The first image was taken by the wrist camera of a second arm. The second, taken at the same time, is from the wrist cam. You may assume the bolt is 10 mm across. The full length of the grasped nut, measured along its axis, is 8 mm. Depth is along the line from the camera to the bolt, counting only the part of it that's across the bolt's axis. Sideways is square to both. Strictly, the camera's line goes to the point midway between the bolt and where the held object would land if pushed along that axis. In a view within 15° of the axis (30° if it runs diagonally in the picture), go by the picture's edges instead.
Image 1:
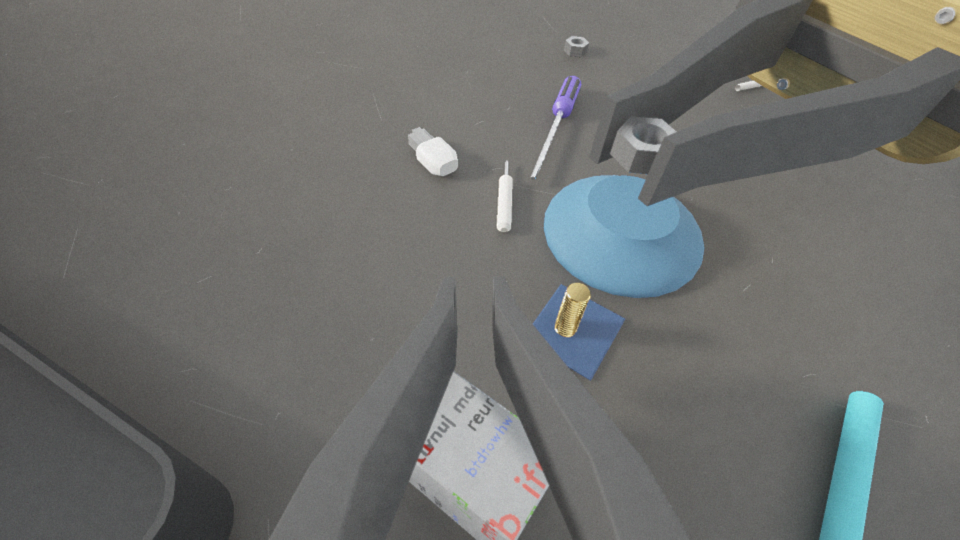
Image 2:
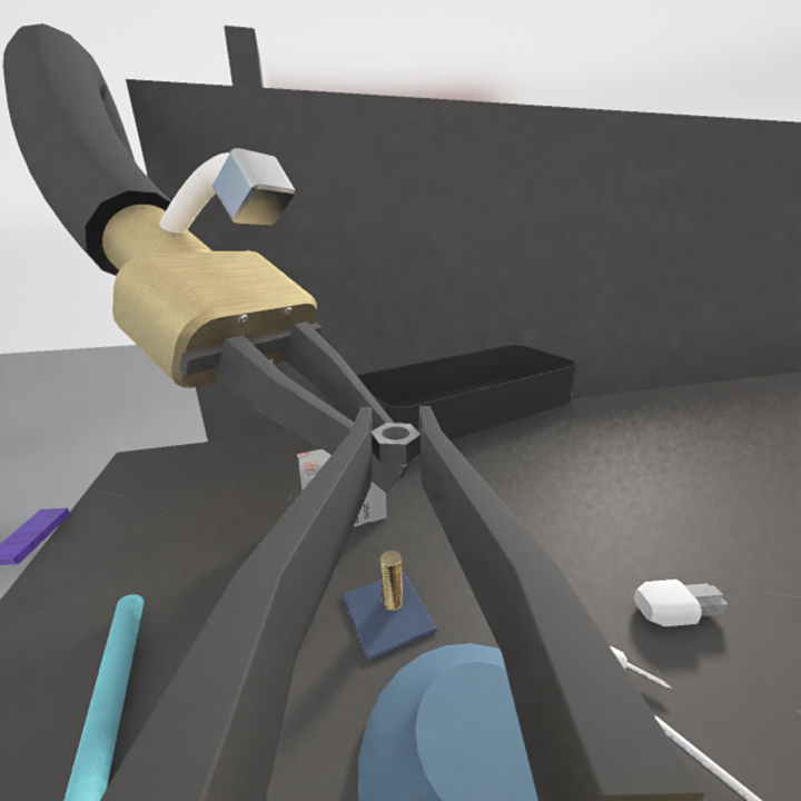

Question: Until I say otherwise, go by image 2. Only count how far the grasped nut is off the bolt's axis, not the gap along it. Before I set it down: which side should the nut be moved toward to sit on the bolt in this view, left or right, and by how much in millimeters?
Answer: Left, 2.9 millimeters
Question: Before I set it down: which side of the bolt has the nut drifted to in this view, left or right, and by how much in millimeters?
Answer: Right, 2.9 millimeters
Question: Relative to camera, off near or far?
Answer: Near
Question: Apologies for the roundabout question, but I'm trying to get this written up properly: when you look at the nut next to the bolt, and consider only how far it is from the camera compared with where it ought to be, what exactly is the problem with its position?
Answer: It's too close to the camera
